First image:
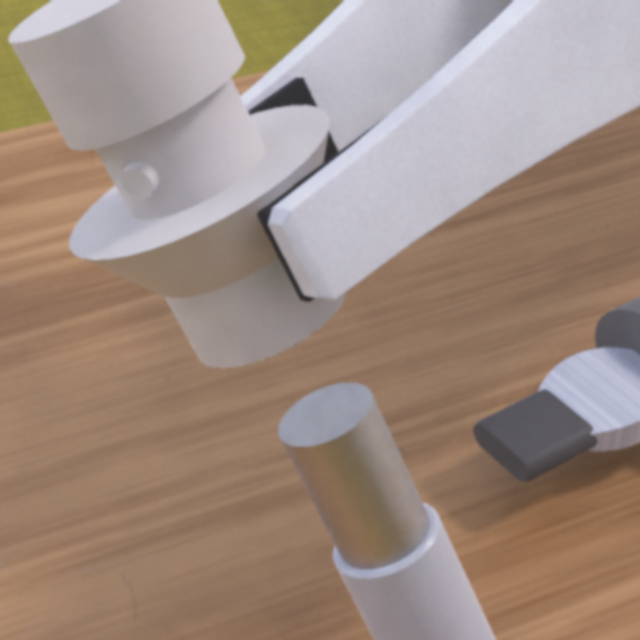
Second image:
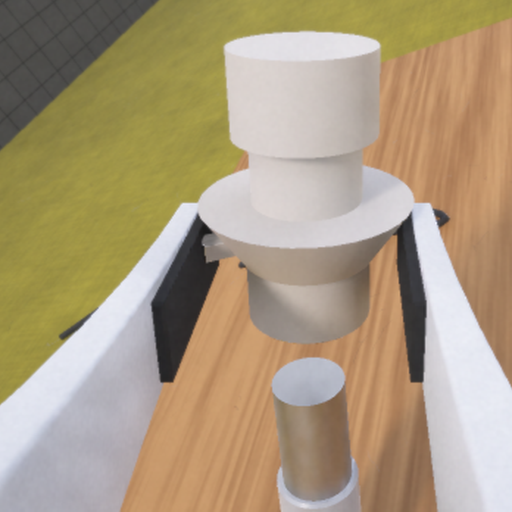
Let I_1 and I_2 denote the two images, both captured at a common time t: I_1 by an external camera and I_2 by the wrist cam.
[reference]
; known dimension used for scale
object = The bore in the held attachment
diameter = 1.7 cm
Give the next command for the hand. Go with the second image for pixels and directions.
Swing the held attachment's tail end 3.3° left, pivoting on its leading end. Move the held attachment 2 mm left. Then slide it straight on.
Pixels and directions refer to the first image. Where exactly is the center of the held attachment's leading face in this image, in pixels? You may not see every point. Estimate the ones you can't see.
x=272, y=320
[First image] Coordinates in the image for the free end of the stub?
x=325, y=413
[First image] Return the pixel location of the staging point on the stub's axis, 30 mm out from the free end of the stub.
x=246, y=253
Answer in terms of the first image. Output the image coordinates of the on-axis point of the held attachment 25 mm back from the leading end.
x=197, y=178
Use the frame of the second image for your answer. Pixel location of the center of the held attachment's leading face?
x=309, y=308
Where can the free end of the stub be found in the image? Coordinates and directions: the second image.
x=308, y=380
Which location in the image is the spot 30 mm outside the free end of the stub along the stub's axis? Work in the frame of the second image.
x=296, y=256
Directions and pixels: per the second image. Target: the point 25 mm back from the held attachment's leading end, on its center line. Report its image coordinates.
x=306, y=197
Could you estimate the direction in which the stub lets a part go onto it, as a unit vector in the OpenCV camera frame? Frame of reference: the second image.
[0.06, 0.94, 0.33]
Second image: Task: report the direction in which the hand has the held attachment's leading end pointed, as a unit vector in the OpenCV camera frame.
[0.00, 0.94, 0.33]
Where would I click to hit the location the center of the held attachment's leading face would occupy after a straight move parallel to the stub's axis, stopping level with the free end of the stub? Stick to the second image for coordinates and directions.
x=316, y=379
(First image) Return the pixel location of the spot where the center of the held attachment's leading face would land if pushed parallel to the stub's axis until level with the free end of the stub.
x=317, y=412
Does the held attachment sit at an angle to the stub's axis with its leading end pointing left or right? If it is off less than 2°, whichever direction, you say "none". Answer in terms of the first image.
none
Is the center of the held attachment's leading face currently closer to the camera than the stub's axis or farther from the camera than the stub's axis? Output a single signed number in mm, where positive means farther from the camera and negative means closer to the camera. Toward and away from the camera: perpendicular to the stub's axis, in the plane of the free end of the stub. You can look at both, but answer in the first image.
1
